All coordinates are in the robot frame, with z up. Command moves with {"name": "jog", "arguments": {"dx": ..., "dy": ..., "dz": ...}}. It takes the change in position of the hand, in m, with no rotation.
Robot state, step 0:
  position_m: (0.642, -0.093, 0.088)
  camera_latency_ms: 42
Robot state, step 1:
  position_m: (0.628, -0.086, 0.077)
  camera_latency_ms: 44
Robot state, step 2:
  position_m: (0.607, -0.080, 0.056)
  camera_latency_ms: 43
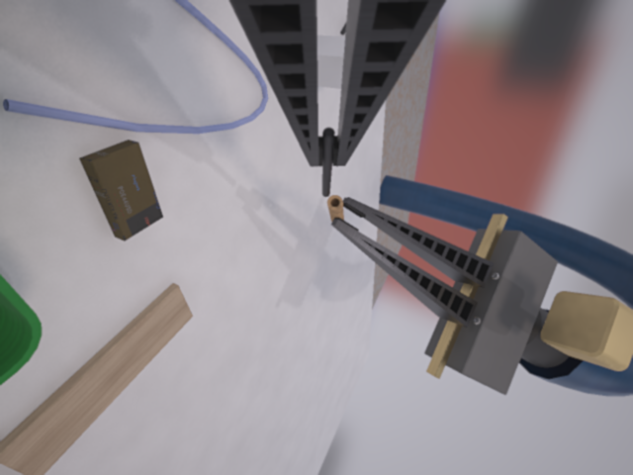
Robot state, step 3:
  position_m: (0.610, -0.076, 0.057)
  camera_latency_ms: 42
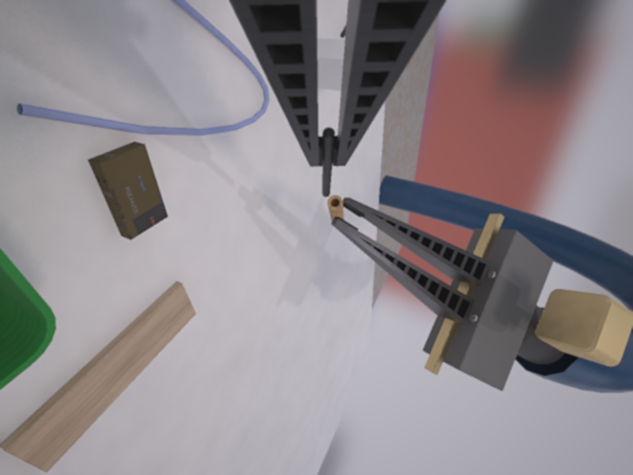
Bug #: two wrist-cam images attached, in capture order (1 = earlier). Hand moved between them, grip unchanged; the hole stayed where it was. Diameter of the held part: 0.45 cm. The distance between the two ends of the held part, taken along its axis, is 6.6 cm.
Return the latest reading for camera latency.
42 ms
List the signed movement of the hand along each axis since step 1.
(-0.018, 0.010, -0.020)
